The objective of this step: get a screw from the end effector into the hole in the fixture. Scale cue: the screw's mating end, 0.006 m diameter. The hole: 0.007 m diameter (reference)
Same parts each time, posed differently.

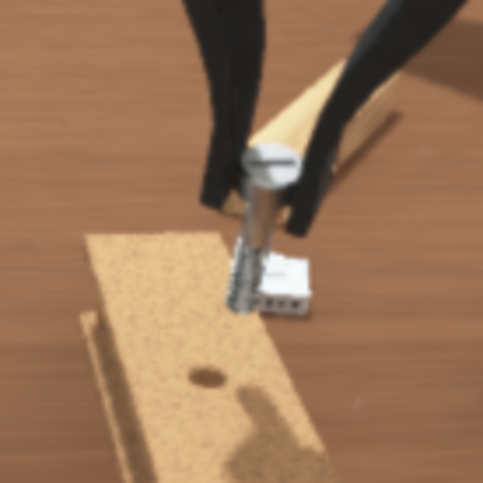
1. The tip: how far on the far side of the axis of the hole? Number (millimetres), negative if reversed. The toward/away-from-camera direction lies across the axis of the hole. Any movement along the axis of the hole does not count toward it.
2.6
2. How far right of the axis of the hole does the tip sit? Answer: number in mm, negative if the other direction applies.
4.4

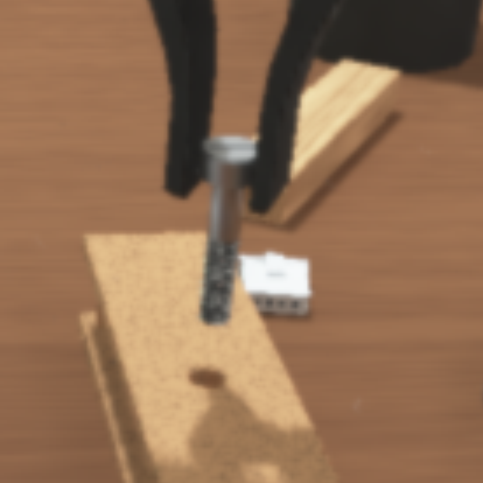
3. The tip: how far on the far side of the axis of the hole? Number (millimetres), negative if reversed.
0.0
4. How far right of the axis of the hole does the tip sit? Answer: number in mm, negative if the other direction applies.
0.0

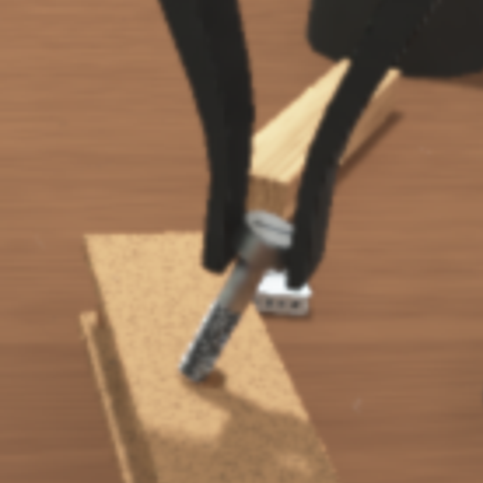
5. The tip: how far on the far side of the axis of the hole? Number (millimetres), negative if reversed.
-1.5
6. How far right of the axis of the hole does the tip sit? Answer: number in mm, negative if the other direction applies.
-3.0
